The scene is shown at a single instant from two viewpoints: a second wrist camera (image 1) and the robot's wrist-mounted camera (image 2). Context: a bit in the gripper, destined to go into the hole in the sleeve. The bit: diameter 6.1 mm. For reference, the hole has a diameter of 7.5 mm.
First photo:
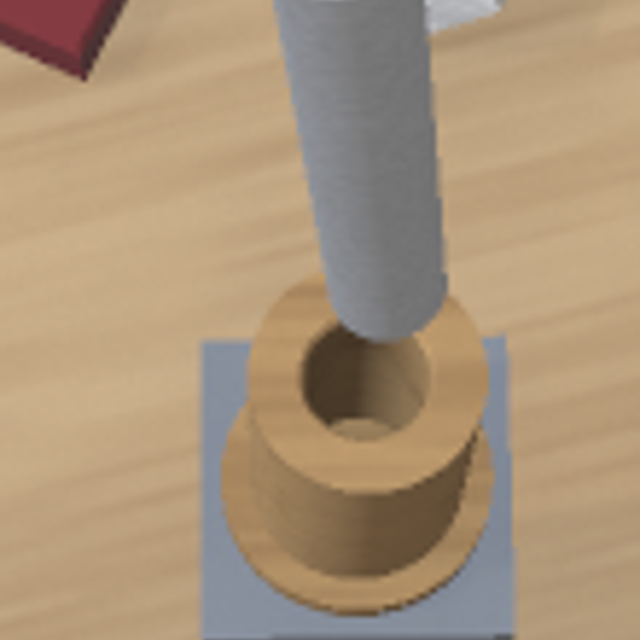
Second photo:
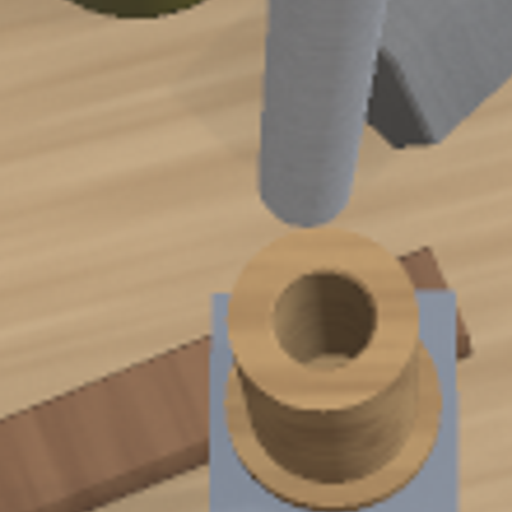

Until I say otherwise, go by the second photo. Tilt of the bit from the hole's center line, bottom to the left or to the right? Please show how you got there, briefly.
Bottom at (304, 185)
20 mm back along its center line: (320, 55)
If it were straight, that would be at (286, 38)
The difference has a component of 31.9 px to the right
At about 18.03 px/mm, that's 31.9 / 18.03 = 1.8 mm
Its tail end leans asin(1.8 / 20) = 5° that way, so its bottom points to the left
Answer: Left
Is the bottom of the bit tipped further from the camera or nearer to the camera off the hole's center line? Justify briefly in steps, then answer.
If it were straight, the bit would be seen about 24° from end-on
It's seen about 21° from end-on
Its tail end leans 24 - 21 = 3° nearer to the camera, so its bottom points further from the camera
Answer: Further
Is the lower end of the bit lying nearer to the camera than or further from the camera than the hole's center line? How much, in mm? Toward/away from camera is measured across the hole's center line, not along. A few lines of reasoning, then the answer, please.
The second photo: bottom at (304, 185), hole at (322, 318)
The first photo: bottom at (388, 290), hole at (367, 376)
Let g be the gap along the axis, d the offset away from the second photo's camera, and s the offset to the right in the second photo
s ≈ -0.1 mm
In the second photo it looks 8.6 mm out along the axis: 0.34 g + 0.94 d = 8.6
In the first photo it looks 4.5 mm out along the axis: 0.33 g - 0.92 d - 0.22 s = 4.5
Solving: g = 19.5 mm, d = 2.1 mm
Answer: Further, 2.1 mm
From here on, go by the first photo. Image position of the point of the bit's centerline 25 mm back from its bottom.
(356, 48)
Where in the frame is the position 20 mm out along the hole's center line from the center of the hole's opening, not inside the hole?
(380, 248)
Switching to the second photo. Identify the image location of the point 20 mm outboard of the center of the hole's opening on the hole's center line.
(309, 212)
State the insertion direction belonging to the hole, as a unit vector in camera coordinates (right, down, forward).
[0.02, 0.18, 0.98]
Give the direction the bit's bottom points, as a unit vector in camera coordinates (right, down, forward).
[-0.08, 0.13, 0.99]
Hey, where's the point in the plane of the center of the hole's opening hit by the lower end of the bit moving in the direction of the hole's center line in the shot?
(317, 291)
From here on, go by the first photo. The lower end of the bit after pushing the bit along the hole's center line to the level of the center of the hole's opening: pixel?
(374, 409)
